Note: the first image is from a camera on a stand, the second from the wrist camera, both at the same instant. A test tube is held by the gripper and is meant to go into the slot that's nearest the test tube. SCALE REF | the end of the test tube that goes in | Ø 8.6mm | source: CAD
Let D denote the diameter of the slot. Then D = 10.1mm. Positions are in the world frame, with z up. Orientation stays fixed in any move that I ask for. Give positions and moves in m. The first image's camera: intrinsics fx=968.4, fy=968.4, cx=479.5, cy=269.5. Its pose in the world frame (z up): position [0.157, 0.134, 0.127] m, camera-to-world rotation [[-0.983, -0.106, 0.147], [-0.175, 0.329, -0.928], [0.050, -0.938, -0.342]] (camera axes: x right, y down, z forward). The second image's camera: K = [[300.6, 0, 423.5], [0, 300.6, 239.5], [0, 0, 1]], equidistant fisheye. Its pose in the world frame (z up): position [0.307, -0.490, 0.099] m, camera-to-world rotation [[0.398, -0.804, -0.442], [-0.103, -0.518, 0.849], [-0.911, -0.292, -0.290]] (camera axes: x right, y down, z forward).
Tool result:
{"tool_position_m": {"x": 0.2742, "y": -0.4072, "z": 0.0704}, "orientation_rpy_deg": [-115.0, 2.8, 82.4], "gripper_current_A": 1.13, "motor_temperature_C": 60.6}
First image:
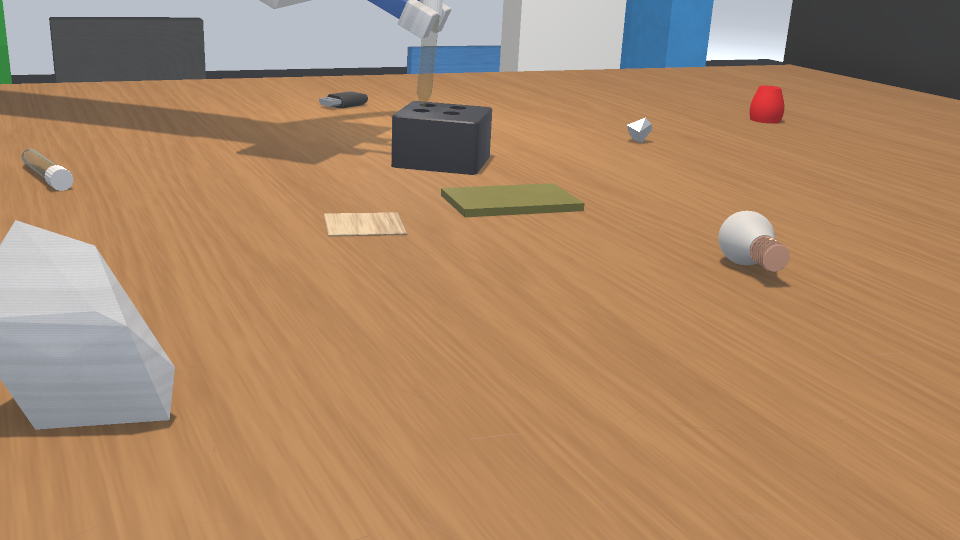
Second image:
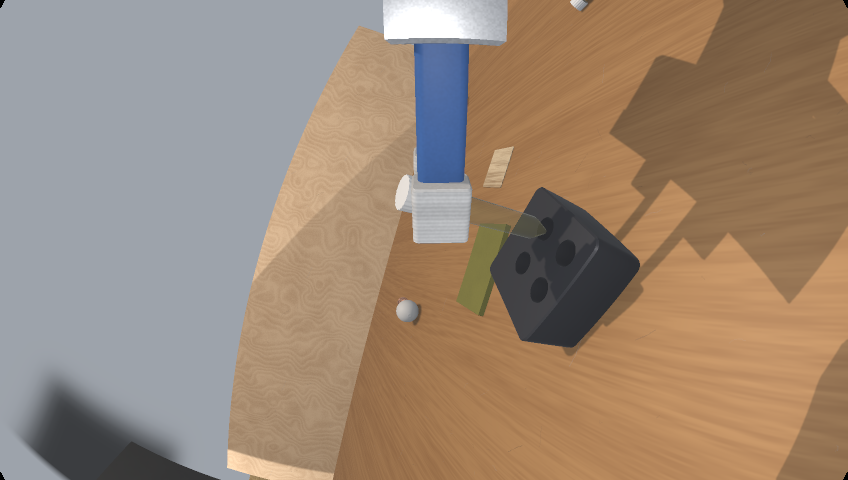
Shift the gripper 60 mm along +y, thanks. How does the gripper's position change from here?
{"x": 0.0000, "y": 0.0600, "z": 0.0000}
